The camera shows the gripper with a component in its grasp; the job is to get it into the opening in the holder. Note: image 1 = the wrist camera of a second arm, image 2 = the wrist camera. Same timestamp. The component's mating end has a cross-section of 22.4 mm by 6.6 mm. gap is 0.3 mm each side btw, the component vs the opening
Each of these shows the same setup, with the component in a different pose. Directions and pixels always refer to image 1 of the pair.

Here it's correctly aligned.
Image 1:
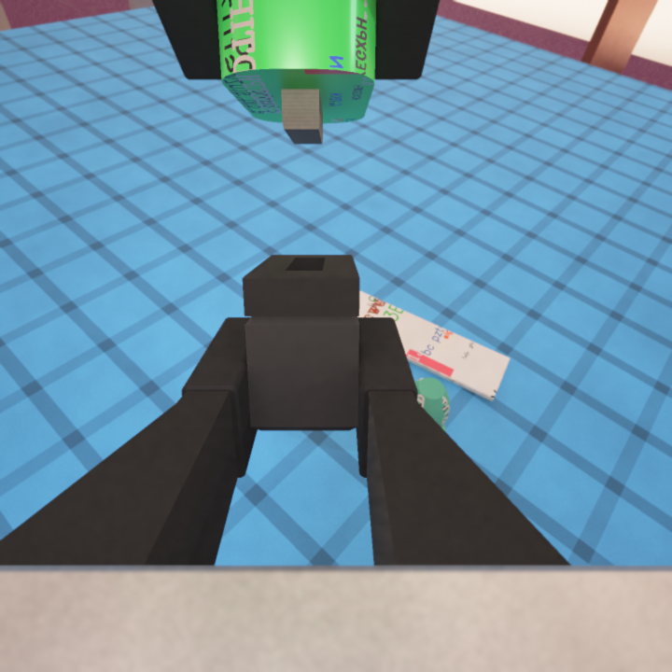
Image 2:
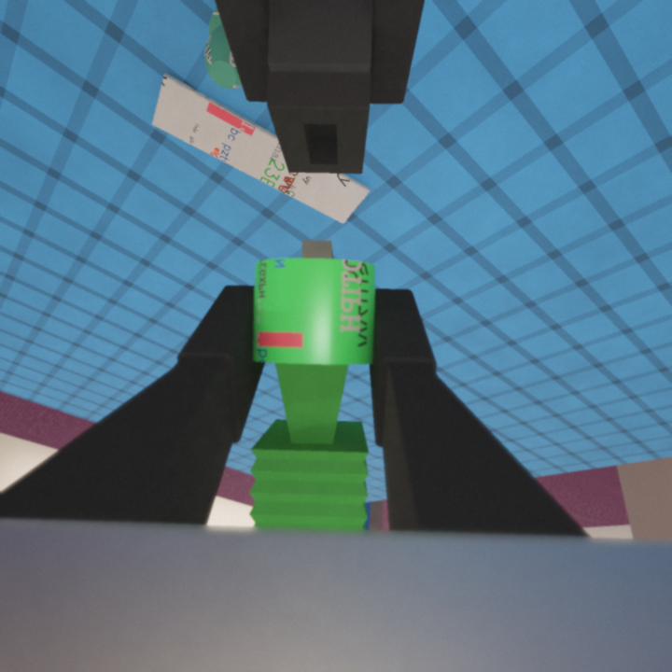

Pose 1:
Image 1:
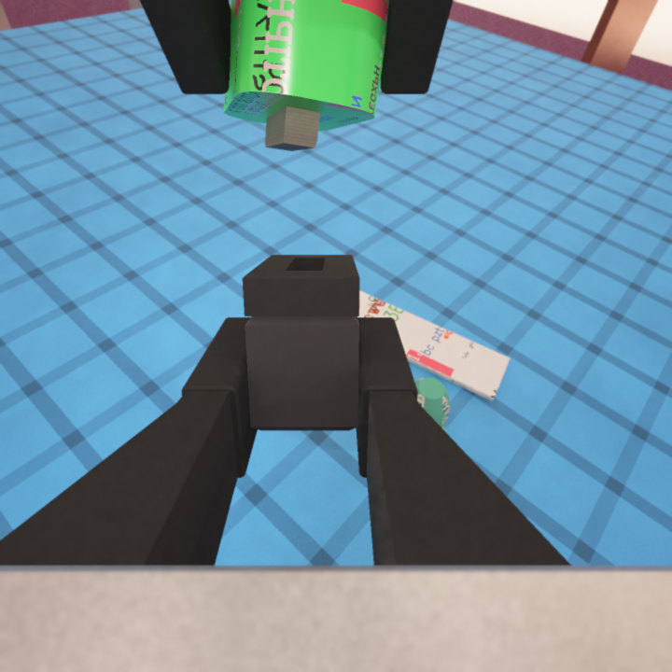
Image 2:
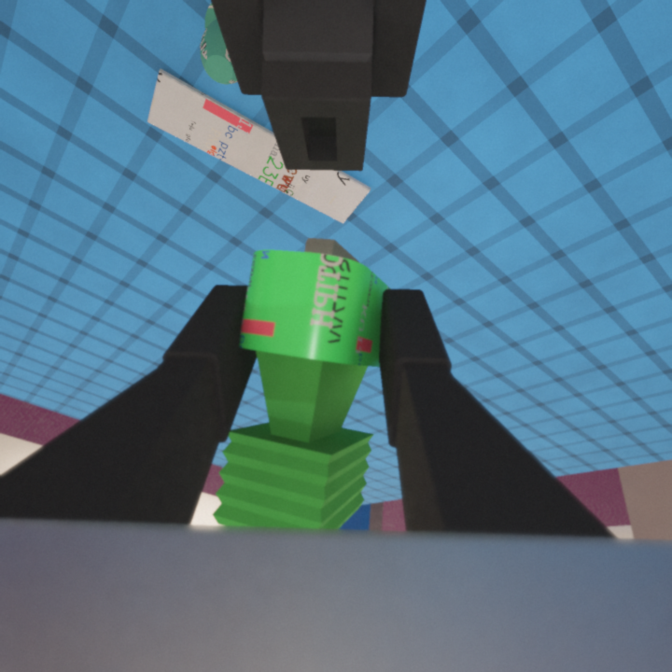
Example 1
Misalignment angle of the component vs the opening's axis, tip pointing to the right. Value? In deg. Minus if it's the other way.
-7.0
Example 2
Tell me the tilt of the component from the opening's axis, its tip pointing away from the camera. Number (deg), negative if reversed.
2.6
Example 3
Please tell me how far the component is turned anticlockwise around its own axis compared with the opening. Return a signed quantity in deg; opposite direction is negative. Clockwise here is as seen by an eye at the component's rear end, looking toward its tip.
17.8
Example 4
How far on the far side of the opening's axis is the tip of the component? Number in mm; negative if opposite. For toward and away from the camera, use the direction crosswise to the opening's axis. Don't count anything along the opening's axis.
6.6
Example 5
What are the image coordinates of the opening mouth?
[307, 263]
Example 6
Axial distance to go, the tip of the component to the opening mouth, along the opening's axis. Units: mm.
24.1 mm

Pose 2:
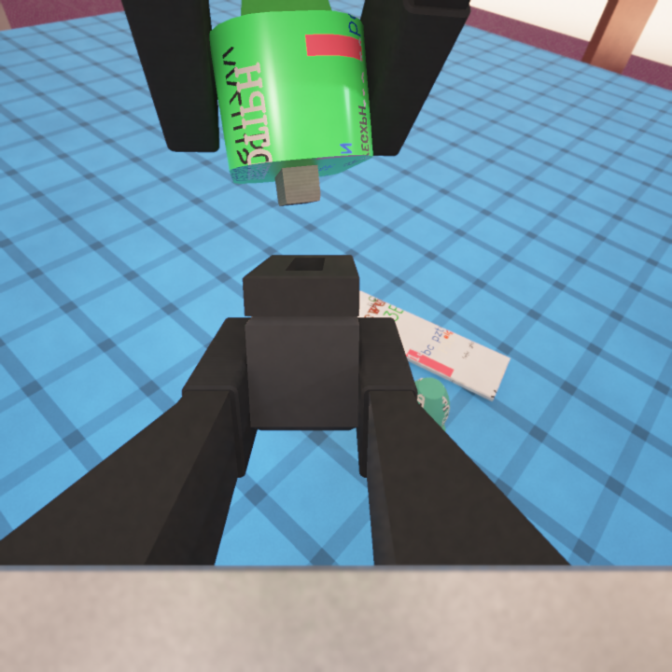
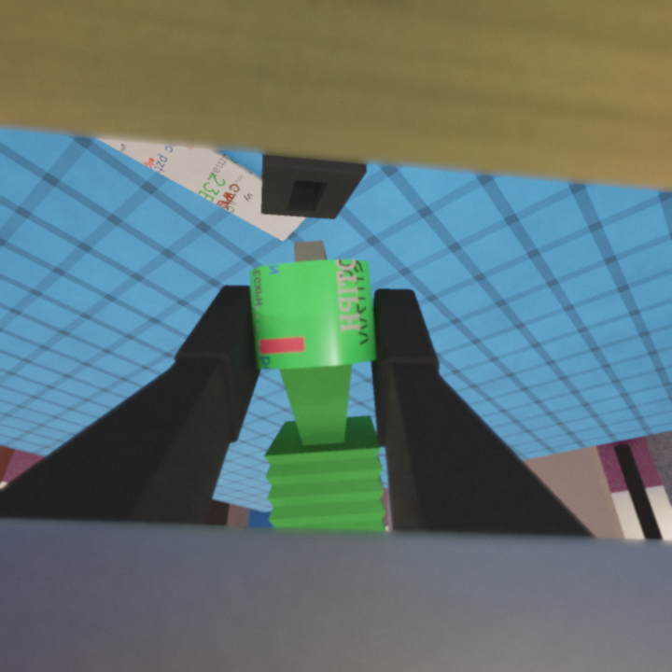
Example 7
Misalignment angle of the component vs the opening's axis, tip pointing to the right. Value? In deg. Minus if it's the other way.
5.7
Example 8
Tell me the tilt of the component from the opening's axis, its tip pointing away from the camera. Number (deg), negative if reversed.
-0.7
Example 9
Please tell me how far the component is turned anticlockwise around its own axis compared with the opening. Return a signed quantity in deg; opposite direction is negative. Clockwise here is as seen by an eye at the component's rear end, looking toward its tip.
10.9
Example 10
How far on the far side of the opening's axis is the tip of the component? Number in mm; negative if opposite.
0.7
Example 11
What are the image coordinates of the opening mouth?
[307, 263]
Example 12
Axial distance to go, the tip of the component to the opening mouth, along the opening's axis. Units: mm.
12.4 mm

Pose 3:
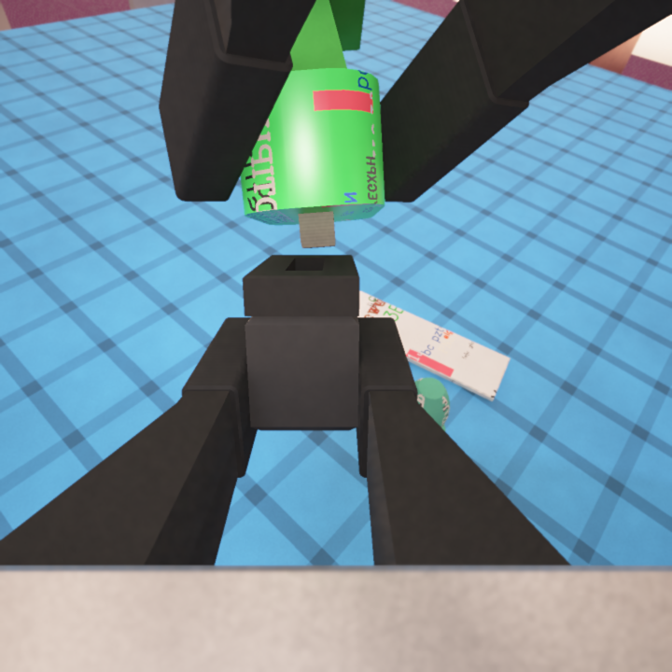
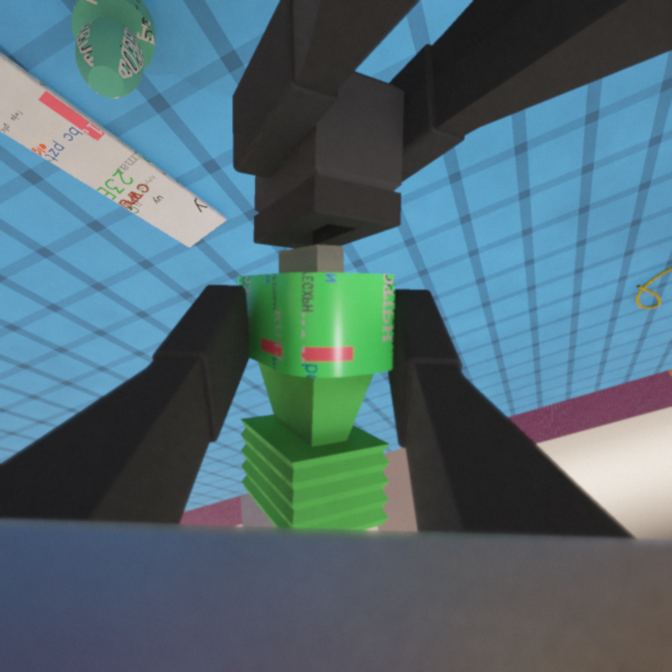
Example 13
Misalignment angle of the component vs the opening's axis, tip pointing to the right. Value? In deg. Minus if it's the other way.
3.8
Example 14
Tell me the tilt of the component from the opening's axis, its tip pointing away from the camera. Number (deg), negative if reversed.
-5.4
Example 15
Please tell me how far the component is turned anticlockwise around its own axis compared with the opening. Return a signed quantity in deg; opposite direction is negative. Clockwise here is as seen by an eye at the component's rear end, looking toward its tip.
0.1
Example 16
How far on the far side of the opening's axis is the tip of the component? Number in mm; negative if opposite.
-0.3
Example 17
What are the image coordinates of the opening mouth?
[307, 263]
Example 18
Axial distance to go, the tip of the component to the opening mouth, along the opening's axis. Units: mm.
3.5 mm

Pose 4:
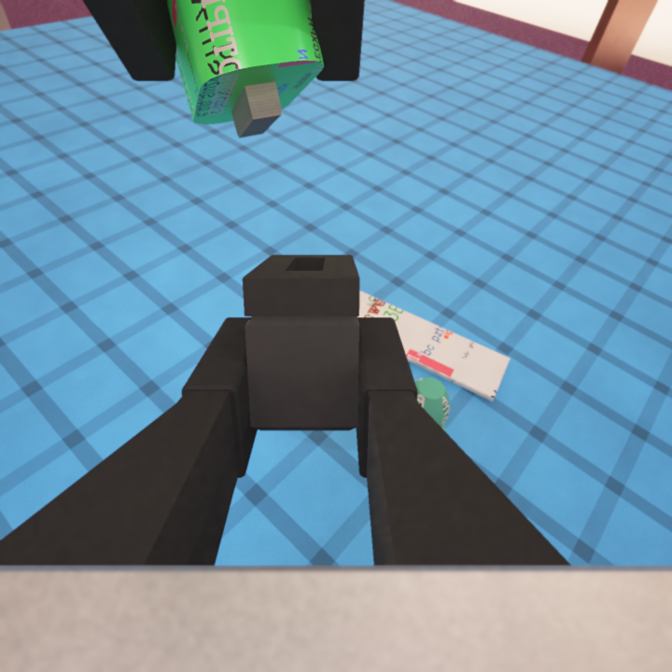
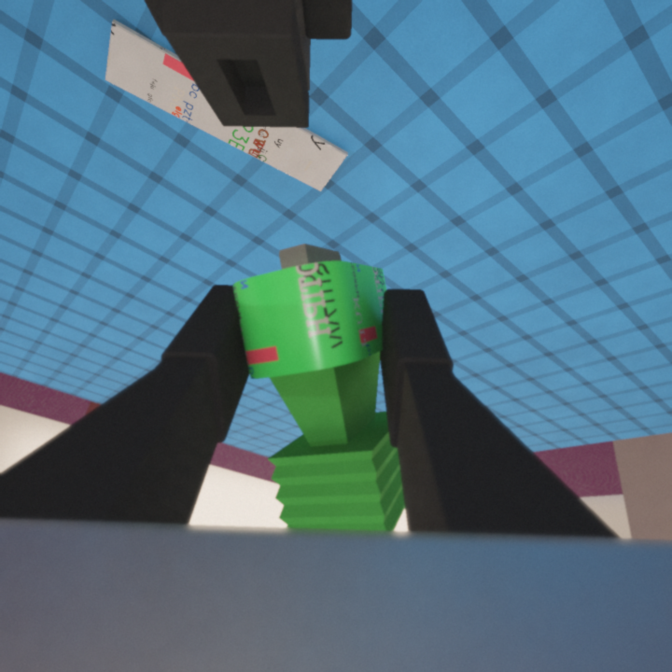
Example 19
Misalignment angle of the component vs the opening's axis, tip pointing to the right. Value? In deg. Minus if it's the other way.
12.1
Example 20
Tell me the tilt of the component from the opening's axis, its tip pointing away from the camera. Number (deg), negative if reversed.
0.0
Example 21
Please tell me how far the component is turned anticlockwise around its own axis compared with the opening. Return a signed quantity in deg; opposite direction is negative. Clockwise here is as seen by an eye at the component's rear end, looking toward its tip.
19.8
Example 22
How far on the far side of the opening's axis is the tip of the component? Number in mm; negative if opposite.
17.9
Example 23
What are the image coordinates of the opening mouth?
[307, 263]
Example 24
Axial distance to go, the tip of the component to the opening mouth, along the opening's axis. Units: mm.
29.7 mm
